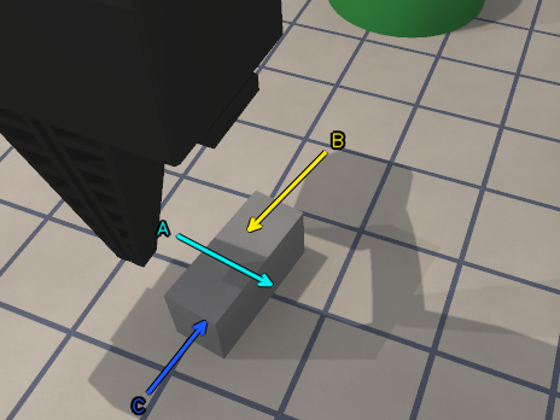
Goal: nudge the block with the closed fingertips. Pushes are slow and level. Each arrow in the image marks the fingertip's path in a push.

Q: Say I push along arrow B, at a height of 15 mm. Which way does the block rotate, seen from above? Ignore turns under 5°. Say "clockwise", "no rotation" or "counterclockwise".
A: counterclockwise
